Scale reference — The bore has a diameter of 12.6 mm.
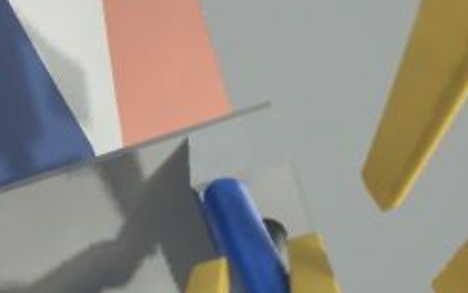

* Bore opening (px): (263, 240)

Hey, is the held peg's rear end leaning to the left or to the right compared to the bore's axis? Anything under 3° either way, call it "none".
Right

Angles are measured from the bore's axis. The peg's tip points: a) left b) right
a
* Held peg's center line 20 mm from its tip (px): (241, 236)
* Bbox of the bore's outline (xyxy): [238, 217, 287, 262]
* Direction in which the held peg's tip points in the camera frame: [-0.22, -0.30, 0.93]
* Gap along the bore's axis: 2 mm
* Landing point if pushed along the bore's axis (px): (223, 192)

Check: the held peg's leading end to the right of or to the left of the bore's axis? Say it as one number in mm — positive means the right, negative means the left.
-7

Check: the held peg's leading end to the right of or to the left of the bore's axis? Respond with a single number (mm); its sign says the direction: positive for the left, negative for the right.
7
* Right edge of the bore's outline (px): (287, 234)
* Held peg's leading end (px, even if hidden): (223, 195)

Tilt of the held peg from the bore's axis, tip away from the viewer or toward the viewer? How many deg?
4° toward

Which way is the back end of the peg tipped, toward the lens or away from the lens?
Away from the lens

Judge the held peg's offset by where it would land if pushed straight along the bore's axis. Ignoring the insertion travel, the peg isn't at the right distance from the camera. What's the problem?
It's too close to the camera.
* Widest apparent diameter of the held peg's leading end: 35 px
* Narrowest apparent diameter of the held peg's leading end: 30 px
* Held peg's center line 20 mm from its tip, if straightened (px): (229, 232)
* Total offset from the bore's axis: 17 mm
